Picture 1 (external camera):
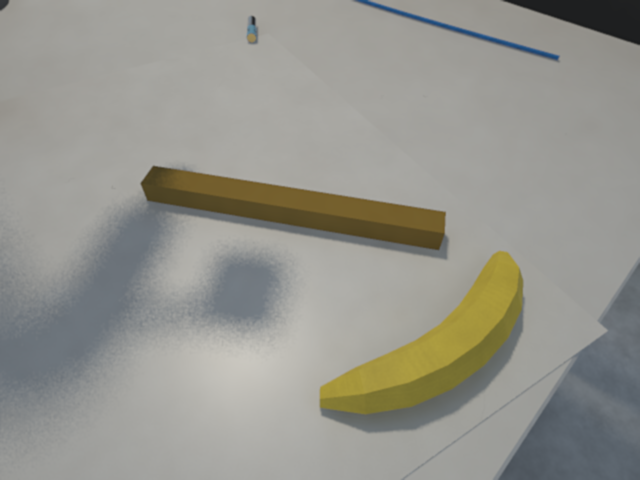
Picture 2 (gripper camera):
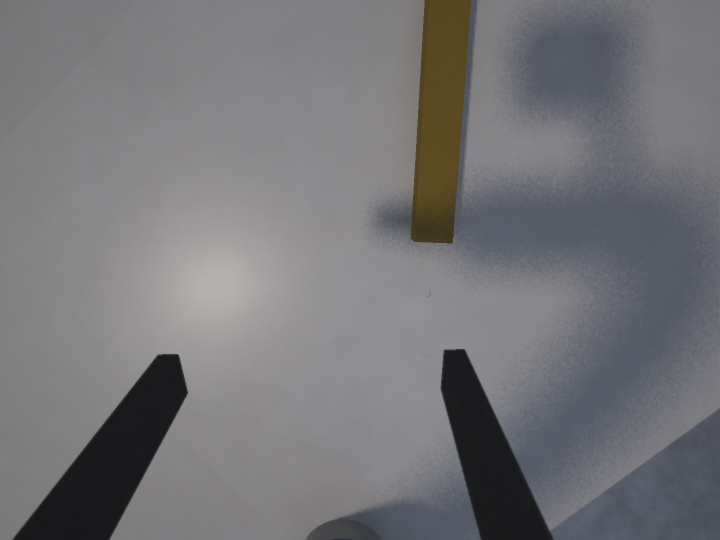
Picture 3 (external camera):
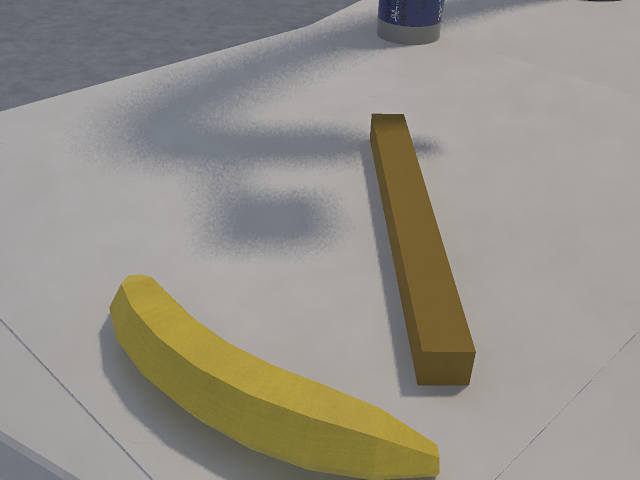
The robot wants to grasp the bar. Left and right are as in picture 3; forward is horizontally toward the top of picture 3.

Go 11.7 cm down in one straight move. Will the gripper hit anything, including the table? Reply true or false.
false
